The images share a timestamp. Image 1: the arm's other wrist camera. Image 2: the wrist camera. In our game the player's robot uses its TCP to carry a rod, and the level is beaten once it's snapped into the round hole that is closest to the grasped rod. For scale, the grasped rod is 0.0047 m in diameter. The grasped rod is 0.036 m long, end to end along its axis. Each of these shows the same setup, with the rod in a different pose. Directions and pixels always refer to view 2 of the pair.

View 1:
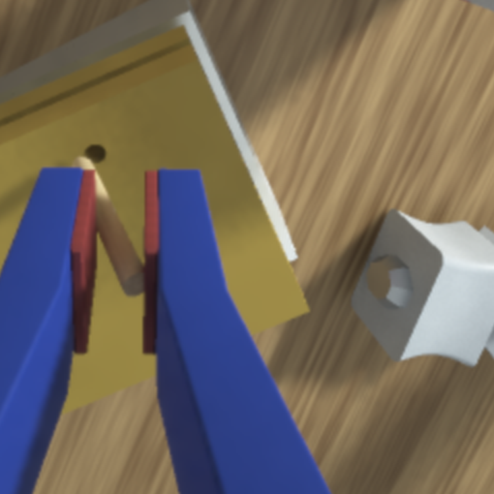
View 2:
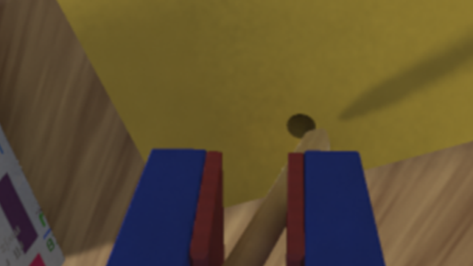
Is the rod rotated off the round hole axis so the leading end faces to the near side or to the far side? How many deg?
Near side, 3 deg
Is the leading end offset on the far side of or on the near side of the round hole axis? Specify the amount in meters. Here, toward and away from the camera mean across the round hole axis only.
Near side, 0.0007 m
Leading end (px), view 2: x=322, y=133
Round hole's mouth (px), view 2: x=301, y=126
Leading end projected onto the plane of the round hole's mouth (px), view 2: x=323, y=127

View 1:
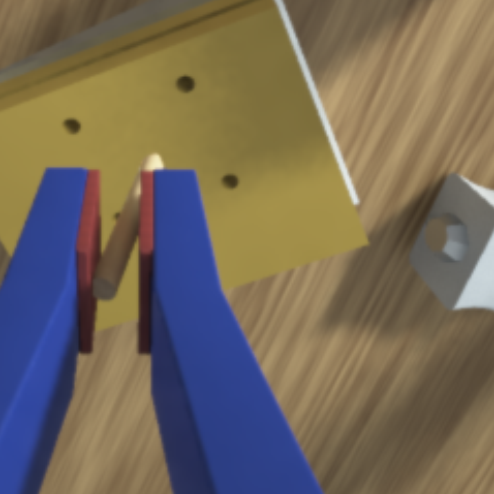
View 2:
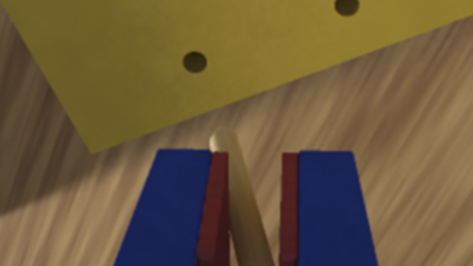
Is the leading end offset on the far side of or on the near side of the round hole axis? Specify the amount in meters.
Near side, 0.0046 m
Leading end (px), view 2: x=221, y=130
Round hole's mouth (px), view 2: x=194, y=62
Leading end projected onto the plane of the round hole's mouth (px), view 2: x=233, y=48

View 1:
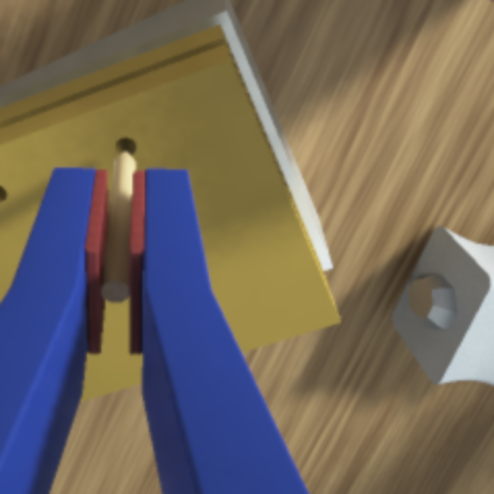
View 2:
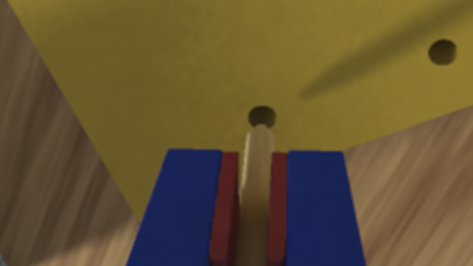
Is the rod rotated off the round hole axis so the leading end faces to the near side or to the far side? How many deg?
0 deg
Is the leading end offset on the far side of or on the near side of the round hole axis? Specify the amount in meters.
0.0000 m
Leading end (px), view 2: x=261, y=128
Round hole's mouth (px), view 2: x=262, y=117
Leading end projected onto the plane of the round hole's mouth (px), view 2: x=262, y=117
